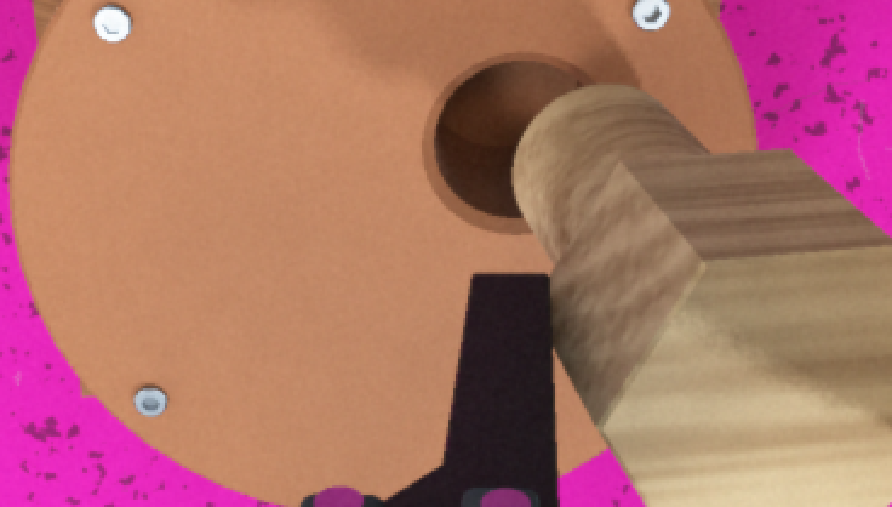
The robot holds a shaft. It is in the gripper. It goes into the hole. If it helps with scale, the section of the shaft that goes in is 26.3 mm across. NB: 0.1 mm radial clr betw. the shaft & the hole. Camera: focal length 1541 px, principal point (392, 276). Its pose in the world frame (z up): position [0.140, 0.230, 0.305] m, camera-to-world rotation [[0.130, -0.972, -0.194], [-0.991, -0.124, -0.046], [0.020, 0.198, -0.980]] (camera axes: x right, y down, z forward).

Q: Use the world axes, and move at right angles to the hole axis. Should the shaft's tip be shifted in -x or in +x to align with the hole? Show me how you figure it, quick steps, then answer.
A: Move right ≈ -10.4 mm, along [0.43, -0.90, 0.08]
Move away from the camera ≈ -2.2 mm, along [-0.86, -0.44, -0.26]
x: -10.4 × 0.43 + -2.2 × -0.86 = -2.6 mm
So: -x
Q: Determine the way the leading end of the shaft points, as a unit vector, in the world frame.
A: [0.20, 0.16, -0.97]
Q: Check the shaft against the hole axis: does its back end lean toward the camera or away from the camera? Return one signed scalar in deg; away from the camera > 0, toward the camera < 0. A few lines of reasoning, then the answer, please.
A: Leading end at (599, 168)
50 mm back along its center line: (712, 313)
If it were straight, that would be at (659, 335)
The difference has a component of 3.7 px toward the camera
At about 7.18 px/mm, that's 3.7 / 7.18 = 0.5 mm
Its back end leans asin(0.5 / 50) = 1° that way, so its leading end points away from the camera
So: -1
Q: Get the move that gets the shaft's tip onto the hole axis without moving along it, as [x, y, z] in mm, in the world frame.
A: [-2.6, 10.3, -0.3]
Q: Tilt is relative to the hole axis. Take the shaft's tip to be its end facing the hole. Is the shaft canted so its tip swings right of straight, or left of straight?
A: Left
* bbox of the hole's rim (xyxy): [435, 65, 605, 223]
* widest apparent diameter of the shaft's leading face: 179 px
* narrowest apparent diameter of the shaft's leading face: 158 px
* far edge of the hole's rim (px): (543, 219)
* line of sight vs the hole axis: 23°
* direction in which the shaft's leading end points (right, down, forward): [-0.15, -0.41, 0.90]
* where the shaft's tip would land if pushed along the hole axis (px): (588, 138)
